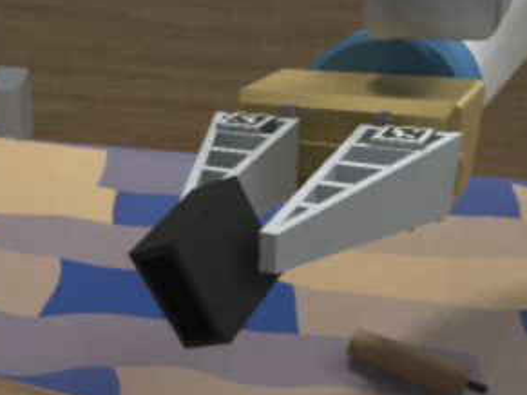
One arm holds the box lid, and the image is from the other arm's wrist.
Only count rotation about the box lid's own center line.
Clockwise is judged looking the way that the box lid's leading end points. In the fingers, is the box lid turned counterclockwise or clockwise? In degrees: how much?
24° clockwise
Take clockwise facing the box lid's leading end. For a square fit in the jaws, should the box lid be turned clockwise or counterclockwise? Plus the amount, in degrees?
24° clockwise
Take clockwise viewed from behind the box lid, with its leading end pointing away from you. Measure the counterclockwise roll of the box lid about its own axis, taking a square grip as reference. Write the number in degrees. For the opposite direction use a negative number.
-24
